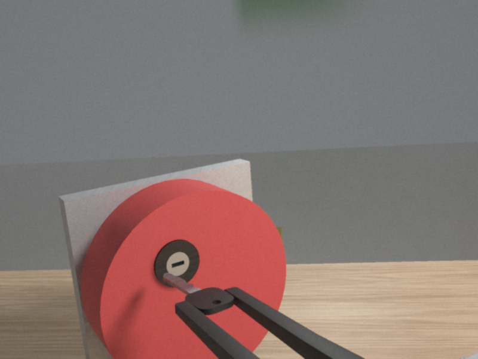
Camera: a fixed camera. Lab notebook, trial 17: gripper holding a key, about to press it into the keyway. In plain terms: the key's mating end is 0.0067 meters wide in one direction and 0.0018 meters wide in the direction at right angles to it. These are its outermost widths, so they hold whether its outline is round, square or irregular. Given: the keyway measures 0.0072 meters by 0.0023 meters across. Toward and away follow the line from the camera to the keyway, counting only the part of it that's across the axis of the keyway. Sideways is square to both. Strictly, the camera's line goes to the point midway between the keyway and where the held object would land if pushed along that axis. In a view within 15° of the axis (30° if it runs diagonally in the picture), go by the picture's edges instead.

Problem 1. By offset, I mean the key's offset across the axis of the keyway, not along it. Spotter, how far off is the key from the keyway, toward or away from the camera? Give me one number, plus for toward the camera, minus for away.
+7.9 mm

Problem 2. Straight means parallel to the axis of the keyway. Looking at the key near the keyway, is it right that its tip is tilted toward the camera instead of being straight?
Yes

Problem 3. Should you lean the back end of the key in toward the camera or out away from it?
toward

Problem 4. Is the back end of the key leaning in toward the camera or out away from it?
away

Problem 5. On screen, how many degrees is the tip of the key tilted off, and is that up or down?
4.5°, down

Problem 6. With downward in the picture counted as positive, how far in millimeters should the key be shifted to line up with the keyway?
-7.8 mm
